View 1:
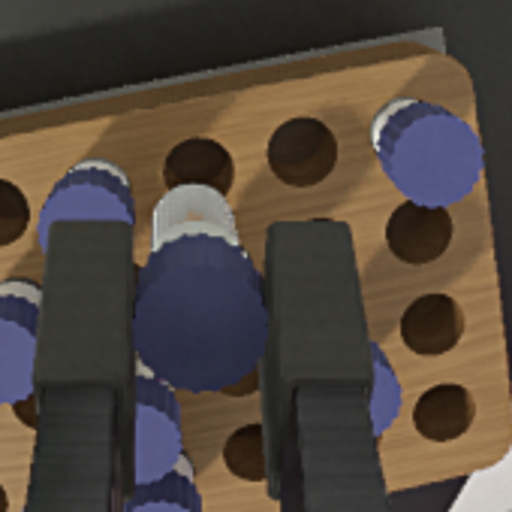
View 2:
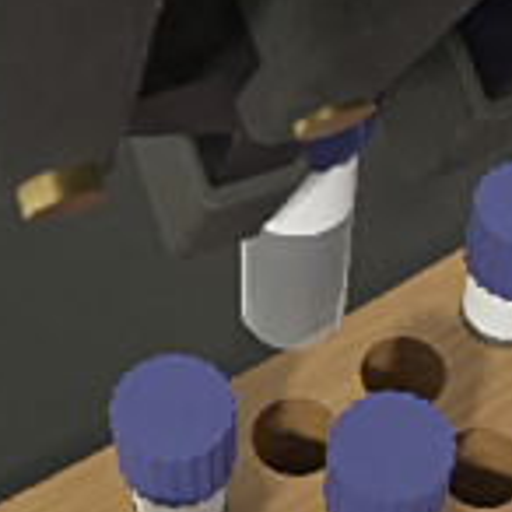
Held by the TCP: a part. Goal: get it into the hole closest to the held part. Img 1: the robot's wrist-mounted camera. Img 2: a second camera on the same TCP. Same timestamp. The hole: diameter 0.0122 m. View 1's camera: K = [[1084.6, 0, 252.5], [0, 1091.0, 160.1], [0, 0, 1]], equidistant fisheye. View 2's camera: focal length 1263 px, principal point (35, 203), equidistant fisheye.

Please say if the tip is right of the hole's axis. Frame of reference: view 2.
no
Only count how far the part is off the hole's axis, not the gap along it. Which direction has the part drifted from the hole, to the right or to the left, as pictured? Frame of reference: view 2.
It has drifted to the left.
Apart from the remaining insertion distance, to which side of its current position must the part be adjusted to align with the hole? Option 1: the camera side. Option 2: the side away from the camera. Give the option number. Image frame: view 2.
2
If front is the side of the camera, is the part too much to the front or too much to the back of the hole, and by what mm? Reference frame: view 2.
Too much to the front, 1.1 mm.
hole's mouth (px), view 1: (199, 172)
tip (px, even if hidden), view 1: (193, 222)
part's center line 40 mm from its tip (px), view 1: (199, 319)
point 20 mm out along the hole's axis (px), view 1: (202, 201)
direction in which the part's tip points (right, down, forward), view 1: [-0.07, -0.20, 0.98]
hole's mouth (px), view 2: (296, 436)
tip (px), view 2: (292, 311)
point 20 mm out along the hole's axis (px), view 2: (301, 354)
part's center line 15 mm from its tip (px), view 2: (295, 228)
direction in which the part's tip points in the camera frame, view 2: [0.14, 0.64, 0.75]
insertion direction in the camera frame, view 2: [0.14, 0.64, 0.75]
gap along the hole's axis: 30.6 mm
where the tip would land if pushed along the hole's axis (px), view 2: (286, 443)
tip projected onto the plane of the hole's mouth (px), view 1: (189, 175)
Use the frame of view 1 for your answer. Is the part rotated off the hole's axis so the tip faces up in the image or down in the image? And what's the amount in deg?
0.0°
